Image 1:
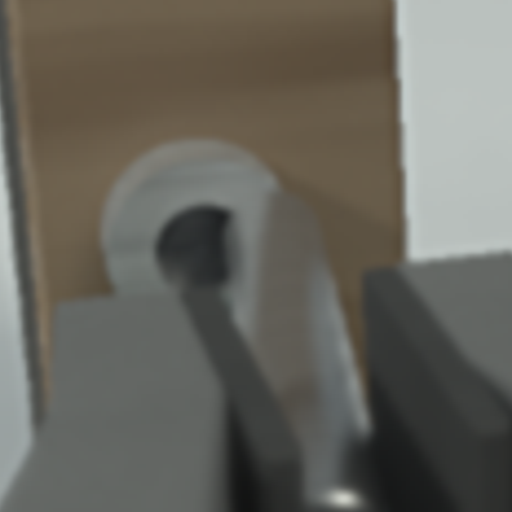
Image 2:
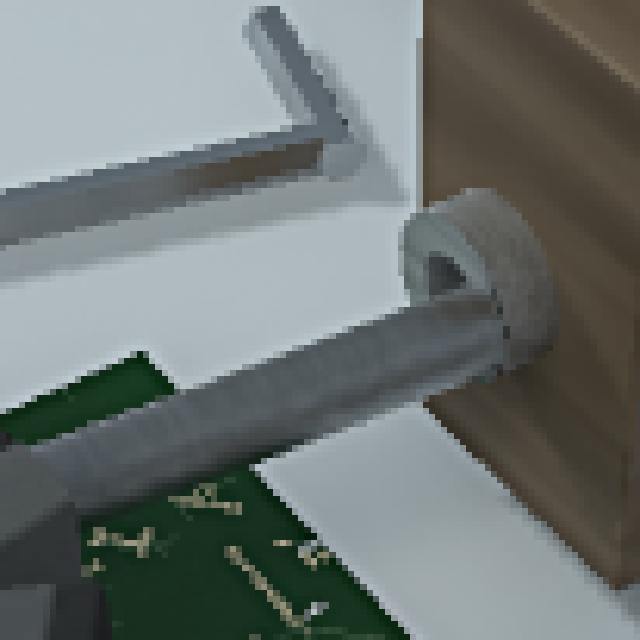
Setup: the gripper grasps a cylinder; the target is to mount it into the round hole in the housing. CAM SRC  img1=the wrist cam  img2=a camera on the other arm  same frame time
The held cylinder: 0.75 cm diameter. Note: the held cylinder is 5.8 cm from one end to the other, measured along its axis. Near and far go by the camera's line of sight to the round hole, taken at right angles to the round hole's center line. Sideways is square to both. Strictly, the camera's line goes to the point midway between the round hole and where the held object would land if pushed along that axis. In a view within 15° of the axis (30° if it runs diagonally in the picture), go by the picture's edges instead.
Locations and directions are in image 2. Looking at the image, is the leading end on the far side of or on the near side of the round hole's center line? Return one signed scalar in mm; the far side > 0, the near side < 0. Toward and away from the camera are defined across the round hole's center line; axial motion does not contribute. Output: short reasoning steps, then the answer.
Image 2: leading end at (486, 326), round hole at (451, 297)
Image 1: leading end at (272, 234), round hole at (204, 251)
Let g be the gap along the axis, d the offset away from image 2's camera, and s the offset downward in image 2
s ≈ 3.4 mm
In image 2 it looks -1.6 mm out along the axis: 0.89 g + 0.46 d = -1.6
In image 1 it looks 5.5 mm across the axis (right is positive): -0.86 d + 0.51 s = 5.5
Solving: g = 0.5 mm, d = -4.4 mm
=> -4.4
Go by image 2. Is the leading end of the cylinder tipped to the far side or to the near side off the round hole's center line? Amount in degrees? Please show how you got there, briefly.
Leading end at (486, 326)
30 mm back along its center line: (163, 449)
If it were straight, that would be at (181, 471)
The difference has a component of 8.6 px to the far side
At about 4.52 px/mm, that's 8.6 / 4.52 = 1.9 mm
Its back end leans asin(1.9 / 30) = 4° that way, so its leading end points to the near side
=> near side, 4 deg
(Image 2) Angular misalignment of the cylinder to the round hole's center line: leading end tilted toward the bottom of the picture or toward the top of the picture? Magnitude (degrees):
down, 4 deg
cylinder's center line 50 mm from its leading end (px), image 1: (319, 494)
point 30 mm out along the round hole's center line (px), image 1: (260, 389)
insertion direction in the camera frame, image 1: [-0.04, -0.37, 0.93]
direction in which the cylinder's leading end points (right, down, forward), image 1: [0.05, -0.38, 0.92]
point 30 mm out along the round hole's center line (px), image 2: (150, 438)
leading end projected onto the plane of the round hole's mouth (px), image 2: (490, 323)
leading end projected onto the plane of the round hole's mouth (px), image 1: (271, 232)
